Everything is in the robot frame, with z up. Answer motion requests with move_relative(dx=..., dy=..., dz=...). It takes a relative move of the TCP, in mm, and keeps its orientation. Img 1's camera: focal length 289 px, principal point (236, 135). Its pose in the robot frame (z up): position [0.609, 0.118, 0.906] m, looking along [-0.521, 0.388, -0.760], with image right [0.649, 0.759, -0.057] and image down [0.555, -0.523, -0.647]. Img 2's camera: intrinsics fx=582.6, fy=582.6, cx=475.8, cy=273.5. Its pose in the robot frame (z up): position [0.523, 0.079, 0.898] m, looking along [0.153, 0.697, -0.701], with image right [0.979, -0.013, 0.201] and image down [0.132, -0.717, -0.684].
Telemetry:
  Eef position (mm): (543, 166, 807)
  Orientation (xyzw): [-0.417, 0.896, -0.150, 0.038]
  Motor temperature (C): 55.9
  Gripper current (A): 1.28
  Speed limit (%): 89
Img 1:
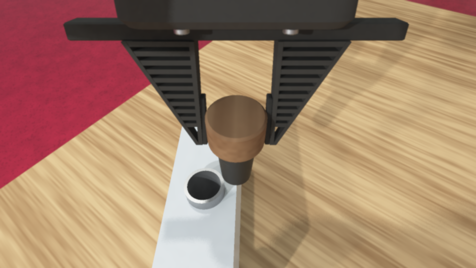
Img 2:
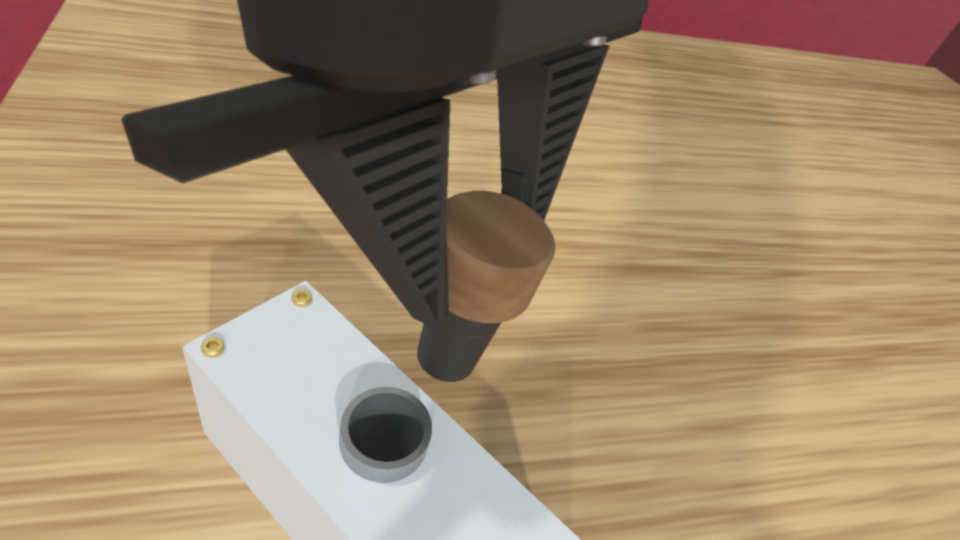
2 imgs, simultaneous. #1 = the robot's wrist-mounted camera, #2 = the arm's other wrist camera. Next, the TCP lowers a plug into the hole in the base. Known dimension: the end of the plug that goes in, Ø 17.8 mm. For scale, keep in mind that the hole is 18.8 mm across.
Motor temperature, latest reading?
55.9 C

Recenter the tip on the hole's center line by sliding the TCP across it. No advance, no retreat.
move_relative(dx=-12, dy=-14, dz=0)
